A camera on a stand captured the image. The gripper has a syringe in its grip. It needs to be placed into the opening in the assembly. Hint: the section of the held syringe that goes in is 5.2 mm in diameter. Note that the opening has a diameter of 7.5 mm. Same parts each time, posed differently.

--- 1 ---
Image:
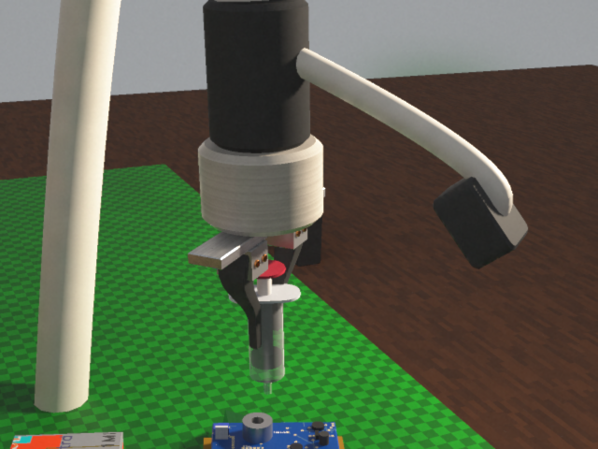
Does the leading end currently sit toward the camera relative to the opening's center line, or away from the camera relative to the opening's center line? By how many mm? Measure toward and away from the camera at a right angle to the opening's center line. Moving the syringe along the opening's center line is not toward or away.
1 mm toward

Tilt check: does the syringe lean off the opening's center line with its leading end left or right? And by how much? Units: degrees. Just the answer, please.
3 deg right
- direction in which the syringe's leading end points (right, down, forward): [0.02, 0.94, 0.35]

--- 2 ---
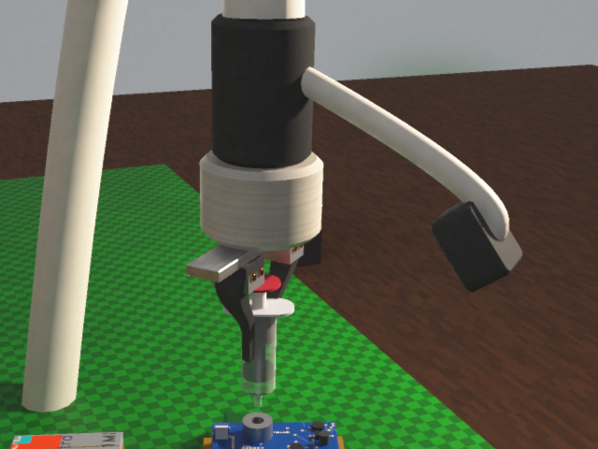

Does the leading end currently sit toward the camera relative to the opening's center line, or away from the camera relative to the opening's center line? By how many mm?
0 mm

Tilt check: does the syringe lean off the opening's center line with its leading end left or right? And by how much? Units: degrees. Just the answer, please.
0 deg
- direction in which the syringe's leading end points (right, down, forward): [-0.03, 0.94, 0.34]

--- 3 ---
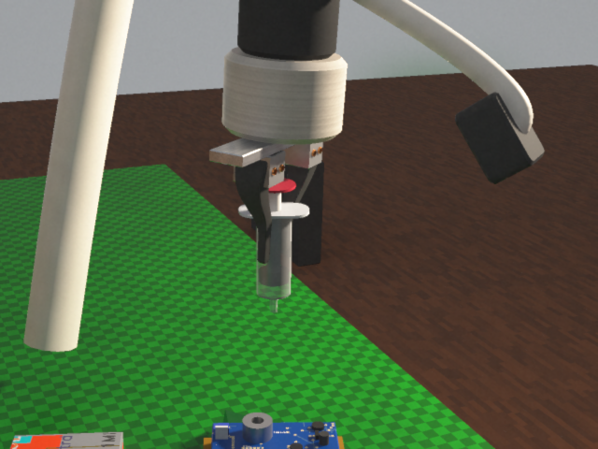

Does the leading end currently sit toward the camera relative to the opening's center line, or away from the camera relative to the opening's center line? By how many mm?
20 mm away

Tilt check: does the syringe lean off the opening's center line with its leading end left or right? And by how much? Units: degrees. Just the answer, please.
1 deg right
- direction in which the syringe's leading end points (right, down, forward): [-0.02, 0.93, 0.36]

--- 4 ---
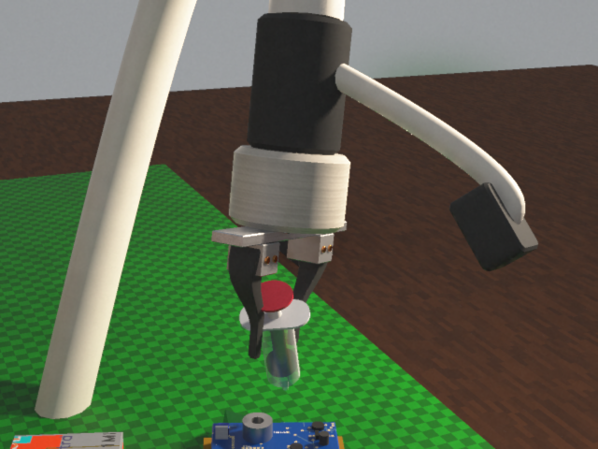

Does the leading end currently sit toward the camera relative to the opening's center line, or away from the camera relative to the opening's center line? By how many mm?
21 mm away

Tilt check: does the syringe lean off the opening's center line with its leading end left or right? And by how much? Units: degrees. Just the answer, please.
7 deg right
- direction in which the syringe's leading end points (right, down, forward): [0.08, 0.77, 0.64]
